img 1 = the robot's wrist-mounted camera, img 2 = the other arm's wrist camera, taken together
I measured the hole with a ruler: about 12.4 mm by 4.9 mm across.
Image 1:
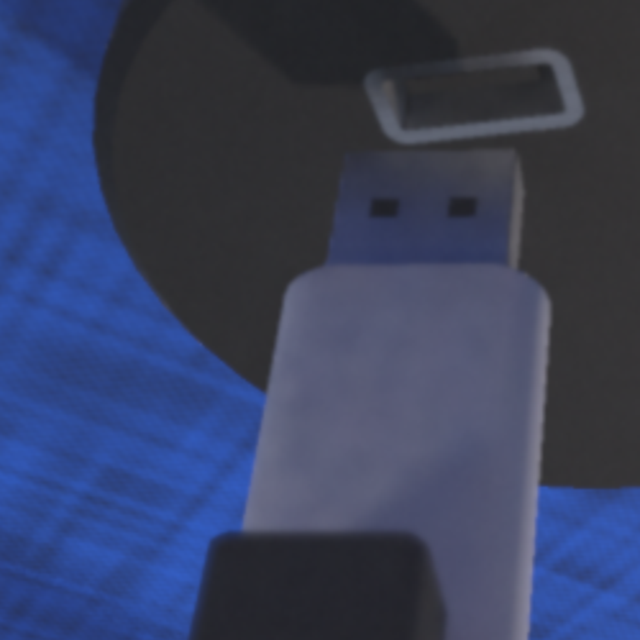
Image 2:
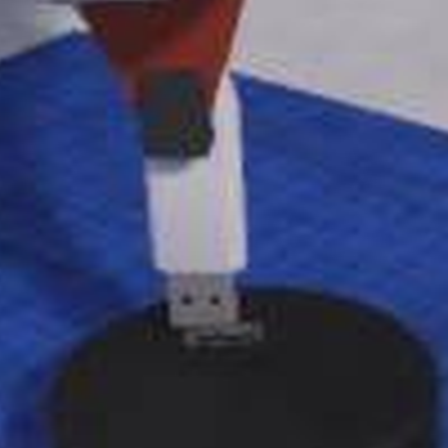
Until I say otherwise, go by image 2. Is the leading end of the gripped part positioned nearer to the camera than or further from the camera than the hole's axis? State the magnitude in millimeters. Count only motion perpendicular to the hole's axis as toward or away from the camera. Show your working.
Image 2: leading end at (204, 320), hole at (222, 334)
Image 1: leading end at (435, 171), hole at (474, 97)
Let g be the gap along the axis, d the offset away from image 2's camera, and s the offset to the right in image 2
s ≈ -3.1 mm
In image 2 it looks 2.8 mm out along the axis: 0.87 g + 0.49 d = 2.8
In image 1 it looks 5.6 mm out along the axis: 0.69 g - 0.67 d - 0.28 s = 5.6
Solving: g = 4.6 mm, d = -2.4 mm
=> Nearer, 2.4 mm

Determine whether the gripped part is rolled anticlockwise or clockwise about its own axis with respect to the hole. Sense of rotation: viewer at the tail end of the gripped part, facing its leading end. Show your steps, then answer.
Across its leading end, its midline runs from (172, 320) to (236, 321)
Matched to the hole, that would run from (172, 322) to (236, 318)
So it's rolled about 8° clockwise
=> Clockwise

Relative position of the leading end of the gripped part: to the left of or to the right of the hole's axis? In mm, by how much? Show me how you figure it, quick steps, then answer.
Leading end at (204, 320), hole at (222, 334)
Gap along the axis ≈ 4.6 mm
Pushed straight in, it lands at (206, 342)
Its miss has a component of 16.6 px to the left
Scale that way ≈ 5.32 px/mm
Offset = 16.6 / 5.32 = 3.1 mm
=> Left, 3.1 mm
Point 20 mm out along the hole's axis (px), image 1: (446, 312)
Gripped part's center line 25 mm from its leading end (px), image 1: (399, 458)
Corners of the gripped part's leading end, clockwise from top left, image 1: (344, 149), (517, 147), (523, 192), (356, 194)
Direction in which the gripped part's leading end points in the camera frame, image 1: [-0.02, -0.80, 0.59]
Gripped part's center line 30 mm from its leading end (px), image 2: (194, 174)
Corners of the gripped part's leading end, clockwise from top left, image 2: (174, 314), (237, 315), (235, 327), (171, 326)
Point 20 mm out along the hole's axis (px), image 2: (214, 239)
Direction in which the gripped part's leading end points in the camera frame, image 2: [0.04, 0.89, 0.45]
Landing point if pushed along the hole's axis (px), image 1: (442, 126)

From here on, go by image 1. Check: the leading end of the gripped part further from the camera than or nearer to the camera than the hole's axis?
Further

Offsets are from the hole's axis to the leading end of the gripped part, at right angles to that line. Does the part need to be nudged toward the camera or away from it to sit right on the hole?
Toward it
